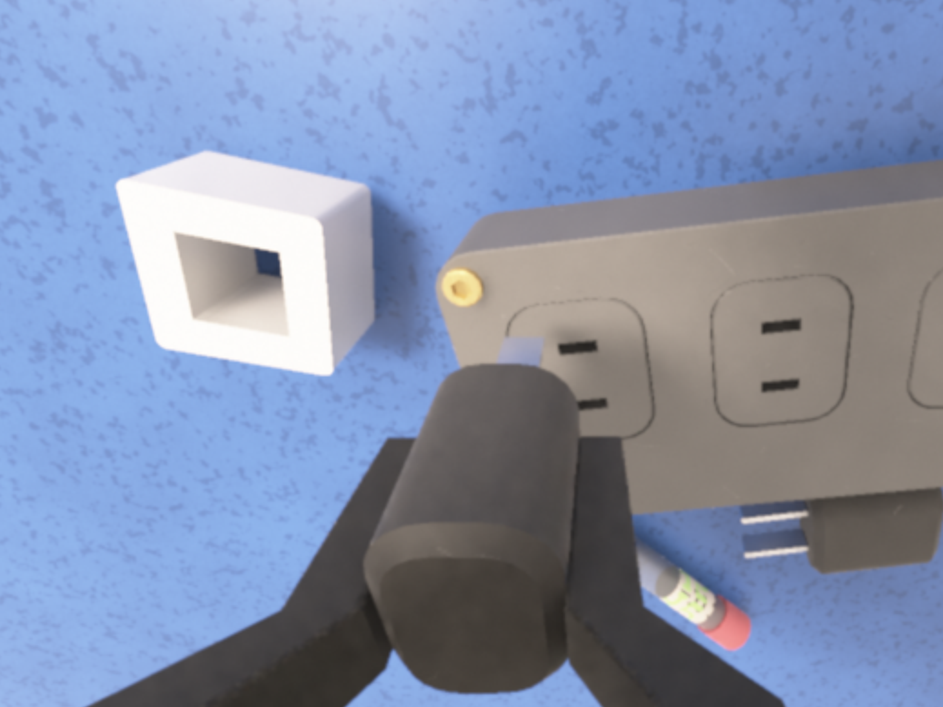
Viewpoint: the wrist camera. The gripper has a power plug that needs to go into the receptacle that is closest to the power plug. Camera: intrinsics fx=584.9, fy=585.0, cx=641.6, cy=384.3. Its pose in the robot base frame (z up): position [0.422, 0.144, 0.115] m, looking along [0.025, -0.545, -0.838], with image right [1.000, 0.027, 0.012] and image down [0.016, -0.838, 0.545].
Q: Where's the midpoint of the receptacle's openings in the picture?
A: [583, 377]

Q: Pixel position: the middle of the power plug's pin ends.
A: [528, 372]

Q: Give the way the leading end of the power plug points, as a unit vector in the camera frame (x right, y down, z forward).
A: [-0.03, -0.57, 0.82]

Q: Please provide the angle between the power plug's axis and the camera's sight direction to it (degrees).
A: 35°

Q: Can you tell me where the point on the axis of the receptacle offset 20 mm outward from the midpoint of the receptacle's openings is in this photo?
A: [574, 444]

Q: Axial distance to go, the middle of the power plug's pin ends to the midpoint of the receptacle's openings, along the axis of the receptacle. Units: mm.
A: 10.2 mm

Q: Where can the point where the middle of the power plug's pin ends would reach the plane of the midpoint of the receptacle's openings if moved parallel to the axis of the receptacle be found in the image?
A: [537, 343]

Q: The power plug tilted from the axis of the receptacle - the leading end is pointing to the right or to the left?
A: left

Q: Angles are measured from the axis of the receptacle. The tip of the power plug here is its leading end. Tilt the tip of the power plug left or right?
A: Right

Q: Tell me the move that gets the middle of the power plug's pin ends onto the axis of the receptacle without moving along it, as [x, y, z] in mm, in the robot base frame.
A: [8.2, -7.1, 0.0]

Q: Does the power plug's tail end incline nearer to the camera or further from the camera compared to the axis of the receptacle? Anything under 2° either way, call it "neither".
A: neither

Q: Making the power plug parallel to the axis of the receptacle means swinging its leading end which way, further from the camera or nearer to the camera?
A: further

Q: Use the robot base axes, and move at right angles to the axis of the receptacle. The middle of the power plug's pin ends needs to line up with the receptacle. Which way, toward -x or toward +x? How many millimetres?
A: +x, 8.2 mm

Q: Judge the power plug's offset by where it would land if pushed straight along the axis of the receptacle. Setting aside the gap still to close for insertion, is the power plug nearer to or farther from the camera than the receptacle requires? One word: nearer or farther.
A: nearer

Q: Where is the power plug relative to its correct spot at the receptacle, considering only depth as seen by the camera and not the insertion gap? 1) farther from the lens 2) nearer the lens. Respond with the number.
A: 2

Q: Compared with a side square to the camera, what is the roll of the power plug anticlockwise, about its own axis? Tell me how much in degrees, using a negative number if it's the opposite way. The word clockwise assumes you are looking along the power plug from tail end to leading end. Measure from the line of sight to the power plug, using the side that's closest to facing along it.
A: +15

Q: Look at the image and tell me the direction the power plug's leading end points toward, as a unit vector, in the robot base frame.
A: [-0.02, 0.03, -1.00]

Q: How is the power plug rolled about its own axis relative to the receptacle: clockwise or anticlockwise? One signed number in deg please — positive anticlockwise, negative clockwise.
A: -8

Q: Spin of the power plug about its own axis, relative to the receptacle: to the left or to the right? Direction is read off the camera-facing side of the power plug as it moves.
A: right
